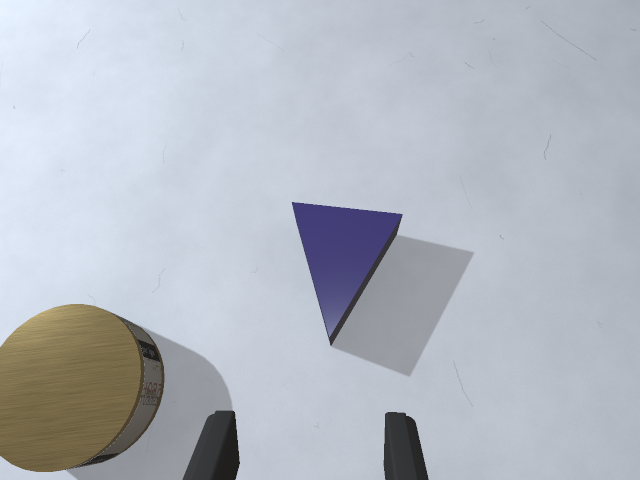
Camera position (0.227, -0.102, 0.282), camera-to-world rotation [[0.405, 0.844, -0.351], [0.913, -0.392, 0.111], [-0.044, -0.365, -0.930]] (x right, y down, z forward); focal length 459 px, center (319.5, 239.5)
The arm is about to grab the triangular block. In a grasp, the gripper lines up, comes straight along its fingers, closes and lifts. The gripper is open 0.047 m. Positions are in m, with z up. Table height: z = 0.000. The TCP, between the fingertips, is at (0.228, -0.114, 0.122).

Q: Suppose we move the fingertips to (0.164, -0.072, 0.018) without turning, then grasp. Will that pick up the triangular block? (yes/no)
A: yes
